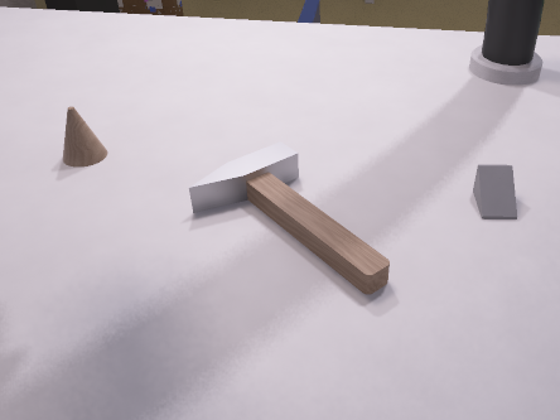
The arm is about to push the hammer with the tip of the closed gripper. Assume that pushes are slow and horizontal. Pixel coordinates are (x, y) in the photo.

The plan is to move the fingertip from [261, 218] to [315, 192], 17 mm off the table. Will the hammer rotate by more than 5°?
Yes.
